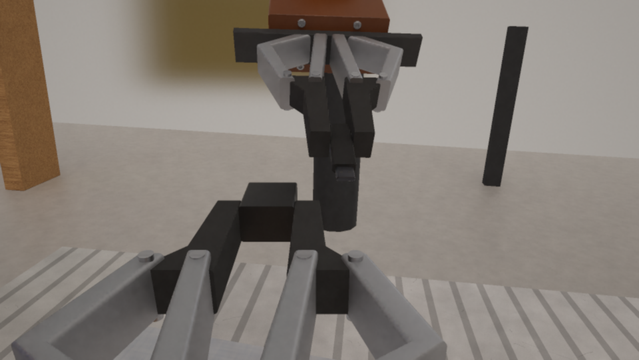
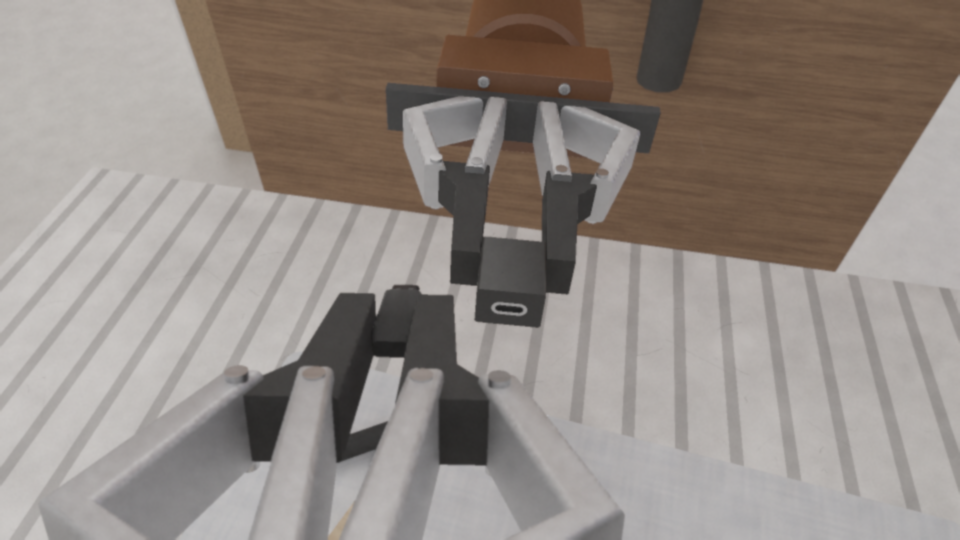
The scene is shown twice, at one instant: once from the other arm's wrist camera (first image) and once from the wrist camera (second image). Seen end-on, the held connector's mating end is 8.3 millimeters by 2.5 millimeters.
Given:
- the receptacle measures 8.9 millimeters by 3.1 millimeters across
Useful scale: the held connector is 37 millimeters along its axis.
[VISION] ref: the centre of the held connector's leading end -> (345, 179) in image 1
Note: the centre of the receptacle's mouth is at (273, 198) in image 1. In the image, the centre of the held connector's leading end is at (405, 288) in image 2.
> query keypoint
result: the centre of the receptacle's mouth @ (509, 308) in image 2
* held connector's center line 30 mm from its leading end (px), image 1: (339, 136)
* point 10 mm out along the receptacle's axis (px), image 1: (275, 189)
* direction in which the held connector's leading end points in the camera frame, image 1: [0.05, 0.69, -0.72]
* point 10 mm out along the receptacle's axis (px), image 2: (507, 333)
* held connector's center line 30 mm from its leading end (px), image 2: (393, 335)
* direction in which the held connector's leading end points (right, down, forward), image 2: [0.00, -0.38, 0.93]
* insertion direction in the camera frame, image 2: [0.08, -0.69, 0.72]
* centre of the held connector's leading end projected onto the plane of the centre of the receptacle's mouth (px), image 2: (407, 281)
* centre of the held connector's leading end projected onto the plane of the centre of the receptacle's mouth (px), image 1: (346, 181)
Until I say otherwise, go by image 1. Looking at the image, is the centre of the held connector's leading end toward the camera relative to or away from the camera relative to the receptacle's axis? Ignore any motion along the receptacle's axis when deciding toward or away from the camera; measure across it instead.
toward
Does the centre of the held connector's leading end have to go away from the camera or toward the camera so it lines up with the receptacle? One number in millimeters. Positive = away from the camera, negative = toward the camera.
9.6
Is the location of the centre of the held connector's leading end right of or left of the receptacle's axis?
right
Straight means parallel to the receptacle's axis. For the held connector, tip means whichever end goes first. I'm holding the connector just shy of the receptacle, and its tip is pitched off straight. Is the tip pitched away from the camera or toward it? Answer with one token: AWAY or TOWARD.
AWAY
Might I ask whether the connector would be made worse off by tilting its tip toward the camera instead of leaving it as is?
No
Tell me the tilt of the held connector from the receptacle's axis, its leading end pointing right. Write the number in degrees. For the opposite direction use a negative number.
4
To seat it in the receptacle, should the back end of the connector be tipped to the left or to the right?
right
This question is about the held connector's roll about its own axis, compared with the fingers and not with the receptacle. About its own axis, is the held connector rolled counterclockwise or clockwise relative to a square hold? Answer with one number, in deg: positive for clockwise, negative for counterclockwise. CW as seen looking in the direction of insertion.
0
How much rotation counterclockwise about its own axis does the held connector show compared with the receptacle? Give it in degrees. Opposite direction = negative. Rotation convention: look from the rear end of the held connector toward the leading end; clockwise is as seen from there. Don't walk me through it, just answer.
3
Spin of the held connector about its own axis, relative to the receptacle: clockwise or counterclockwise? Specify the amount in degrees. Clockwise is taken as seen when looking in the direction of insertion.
counterclockwise, 3°
